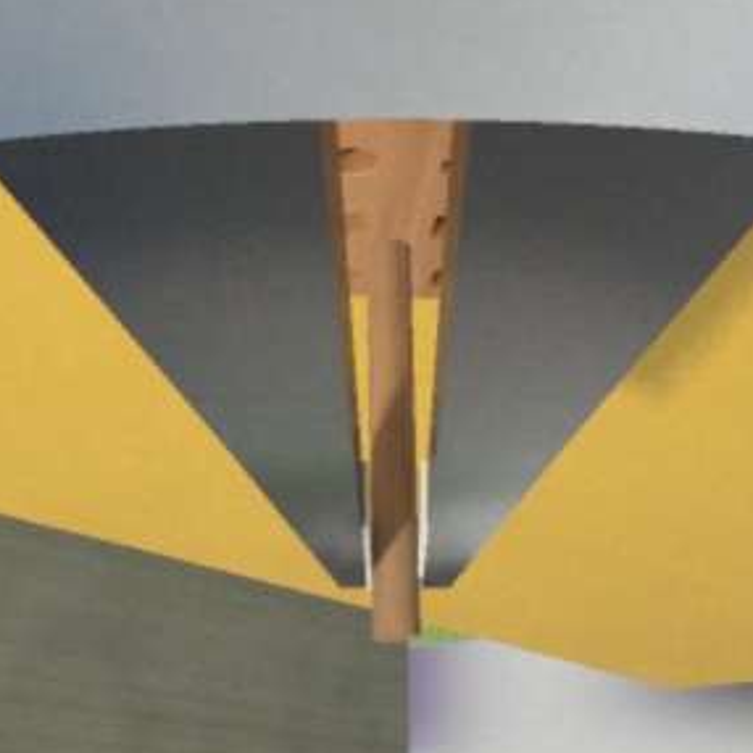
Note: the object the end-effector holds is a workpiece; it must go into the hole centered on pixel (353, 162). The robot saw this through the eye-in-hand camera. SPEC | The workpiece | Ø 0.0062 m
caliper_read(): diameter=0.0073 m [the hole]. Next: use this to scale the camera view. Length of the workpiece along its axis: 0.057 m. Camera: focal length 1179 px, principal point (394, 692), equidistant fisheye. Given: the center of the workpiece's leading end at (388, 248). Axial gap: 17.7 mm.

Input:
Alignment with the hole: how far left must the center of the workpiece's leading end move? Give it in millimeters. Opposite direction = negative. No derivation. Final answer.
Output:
5.3
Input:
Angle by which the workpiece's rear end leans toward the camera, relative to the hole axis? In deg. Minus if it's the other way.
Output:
0
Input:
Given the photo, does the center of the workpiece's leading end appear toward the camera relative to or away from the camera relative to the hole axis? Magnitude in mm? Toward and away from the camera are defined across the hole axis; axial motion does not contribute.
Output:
Toward, 4.0 mm
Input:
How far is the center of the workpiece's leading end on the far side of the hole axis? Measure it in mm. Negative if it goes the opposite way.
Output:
-4.0
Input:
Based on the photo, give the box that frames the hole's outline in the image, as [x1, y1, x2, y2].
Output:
[329, 149, 377, 175]
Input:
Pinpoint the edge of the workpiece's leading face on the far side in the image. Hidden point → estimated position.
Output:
(388, 259)
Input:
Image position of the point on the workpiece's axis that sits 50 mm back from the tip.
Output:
(395, 586)
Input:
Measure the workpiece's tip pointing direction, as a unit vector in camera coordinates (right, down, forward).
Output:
[-0.02, -0.99, 0.15]
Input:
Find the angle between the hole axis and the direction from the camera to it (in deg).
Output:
56 degrees
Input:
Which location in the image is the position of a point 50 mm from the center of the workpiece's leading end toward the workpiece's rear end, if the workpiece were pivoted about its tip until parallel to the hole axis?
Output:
(387, 587)
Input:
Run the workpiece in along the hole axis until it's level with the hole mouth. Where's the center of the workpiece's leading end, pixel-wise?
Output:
(388, 148)
